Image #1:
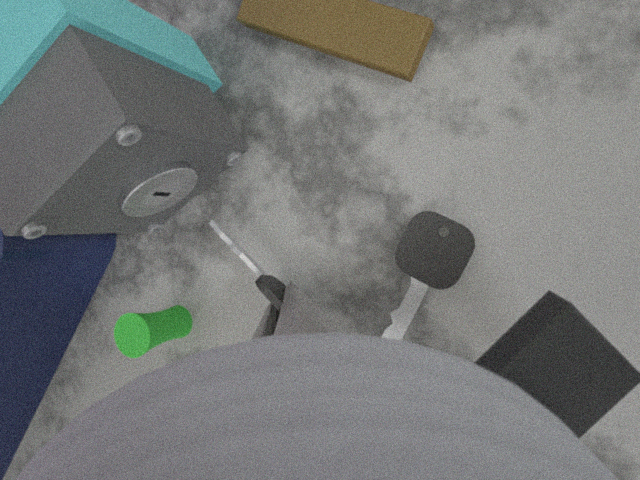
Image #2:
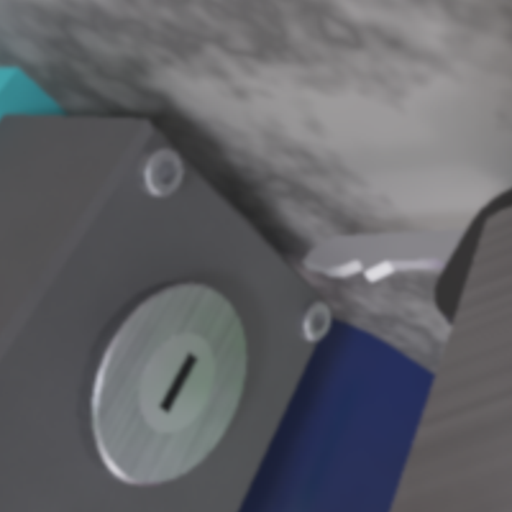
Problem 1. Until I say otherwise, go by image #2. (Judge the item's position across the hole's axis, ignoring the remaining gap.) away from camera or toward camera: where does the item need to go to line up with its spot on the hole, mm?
toward camera, 9 mm
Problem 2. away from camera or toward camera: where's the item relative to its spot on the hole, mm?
away from camera, 9 mm
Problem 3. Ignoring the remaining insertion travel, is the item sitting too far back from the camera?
Yes.
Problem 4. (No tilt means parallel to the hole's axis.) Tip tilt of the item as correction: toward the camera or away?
As correction, the tip should be tilted 11° toward the camera.
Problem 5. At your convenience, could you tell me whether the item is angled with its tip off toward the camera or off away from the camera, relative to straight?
Away
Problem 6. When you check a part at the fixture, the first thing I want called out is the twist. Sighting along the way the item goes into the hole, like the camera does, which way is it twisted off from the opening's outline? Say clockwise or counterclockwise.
clockwise
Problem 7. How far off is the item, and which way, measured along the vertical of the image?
20 mm toward the top
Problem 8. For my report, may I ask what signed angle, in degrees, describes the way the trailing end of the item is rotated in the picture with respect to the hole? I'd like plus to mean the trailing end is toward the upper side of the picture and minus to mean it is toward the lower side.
+5°
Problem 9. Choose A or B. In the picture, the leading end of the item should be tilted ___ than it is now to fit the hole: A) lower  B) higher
B
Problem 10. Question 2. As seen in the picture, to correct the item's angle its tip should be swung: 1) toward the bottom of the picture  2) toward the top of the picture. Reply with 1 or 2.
2
